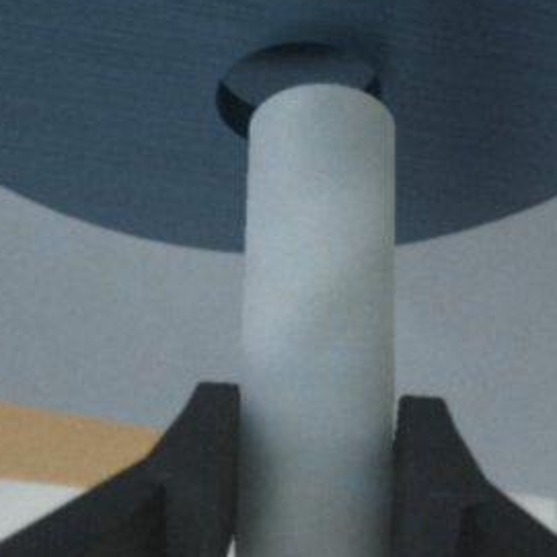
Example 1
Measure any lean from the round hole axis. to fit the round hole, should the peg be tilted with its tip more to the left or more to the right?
left

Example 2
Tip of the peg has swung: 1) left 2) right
2

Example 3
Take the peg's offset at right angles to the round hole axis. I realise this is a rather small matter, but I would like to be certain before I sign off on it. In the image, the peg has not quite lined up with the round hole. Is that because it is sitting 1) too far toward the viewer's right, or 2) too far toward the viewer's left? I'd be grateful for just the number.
1

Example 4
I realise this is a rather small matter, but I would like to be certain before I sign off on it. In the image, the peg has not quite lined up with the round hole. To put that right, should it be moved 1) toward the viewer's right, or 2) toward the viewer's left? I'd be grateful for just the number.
2
